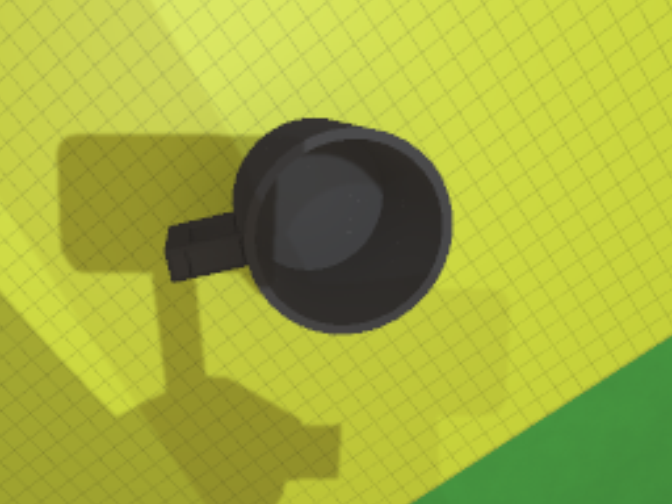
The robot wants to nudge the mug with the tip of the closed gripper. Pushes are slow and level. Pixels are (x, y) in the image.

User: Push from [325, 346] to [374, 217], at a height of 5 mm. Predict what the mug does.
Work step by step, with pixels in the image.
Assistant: In the image, it goes mostly up.
The center of mass is at [308, 216]. Projected to the push's height, it's at [297, 204].
The push's line passes right of the center of mass.
Pushing up, right of the center of mass, turns it counterclockwise.
Answer: It slides, and turns counterclockwise by about 25° (seen from above).
